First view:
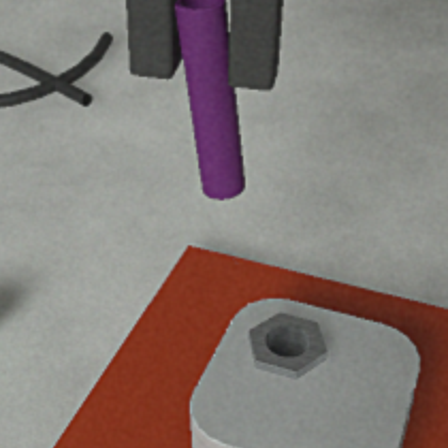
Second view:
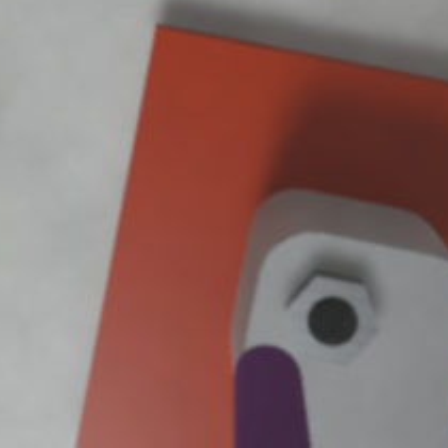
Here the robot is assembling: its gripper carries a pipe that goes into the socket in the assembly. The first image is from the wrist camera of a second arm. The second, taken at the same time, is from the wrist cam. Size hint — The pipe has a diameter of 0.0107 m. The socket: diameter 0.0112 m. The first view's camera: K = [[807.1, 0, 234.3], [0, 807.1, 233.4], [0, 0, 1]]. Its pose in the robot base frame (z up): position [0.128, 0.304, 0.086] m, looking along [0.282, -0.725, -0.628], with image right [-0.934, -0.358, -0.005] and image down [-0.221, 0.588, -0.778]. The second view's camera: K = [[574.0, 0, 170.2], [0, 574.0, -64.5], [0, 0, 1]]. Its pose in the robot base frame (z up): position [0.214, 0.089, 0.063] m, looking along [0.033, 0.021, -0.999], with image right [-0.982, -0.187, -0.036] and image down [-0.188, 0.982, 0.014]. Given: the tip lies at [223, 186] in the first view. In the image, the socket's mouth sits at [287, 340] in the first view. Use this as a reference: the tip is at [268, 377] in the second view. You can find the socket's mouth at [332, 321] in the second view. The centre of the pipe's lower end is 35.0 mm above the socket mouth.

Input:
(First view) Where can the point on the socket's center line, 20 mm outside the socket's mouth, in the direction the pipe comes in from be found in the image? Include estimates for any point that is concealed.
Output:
[290, 282]
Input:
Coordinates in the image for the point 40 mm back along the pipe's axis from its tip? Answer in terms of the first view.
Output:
[204, 34]
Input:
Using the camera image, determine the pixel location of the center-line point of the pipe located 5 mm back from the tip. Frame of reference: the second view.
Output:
[269, 404]
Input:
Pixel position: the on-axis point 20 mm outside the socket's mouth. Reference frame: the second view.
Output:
[359, 396]
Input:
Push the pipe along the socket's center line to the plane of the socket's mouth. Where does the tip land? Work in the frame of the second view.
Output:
[246, 252]
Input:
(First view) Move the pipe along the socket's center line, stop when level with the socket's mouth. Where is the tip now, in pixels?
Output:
[225, 292]
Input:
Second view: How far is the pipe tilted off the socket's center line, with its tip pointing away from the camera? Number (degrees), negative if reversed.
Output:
-1
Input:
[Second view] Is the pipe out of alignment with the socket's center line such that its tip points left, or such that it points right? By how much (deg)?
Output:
Right, 5°
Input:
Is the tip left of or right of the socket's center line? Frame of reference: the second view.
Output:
Left
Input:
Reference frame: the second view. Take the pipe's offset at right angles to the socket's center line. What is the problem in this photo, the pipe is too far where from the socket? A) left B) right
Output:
A
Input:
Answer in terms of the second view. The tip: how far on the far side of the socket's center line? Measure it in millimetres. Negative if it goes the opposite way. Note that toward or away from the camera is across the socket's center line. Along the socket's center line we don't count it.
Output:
-19.3
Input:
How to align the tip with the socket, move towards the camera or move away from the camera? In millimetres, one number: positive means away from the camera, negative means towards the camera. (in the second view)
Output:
19.3
